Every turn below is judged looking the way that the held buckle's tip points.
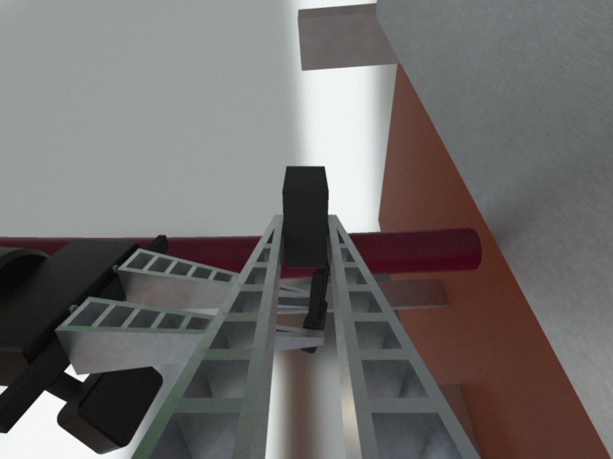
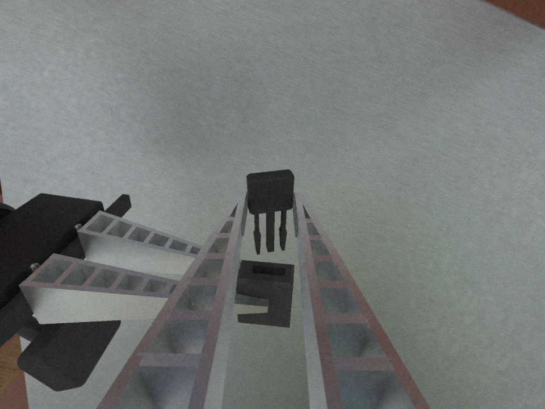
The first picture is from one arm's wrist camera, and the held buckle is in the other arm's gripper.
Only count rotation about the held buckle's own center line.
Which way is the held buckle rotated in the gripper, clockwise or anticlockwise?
Anticlockwise
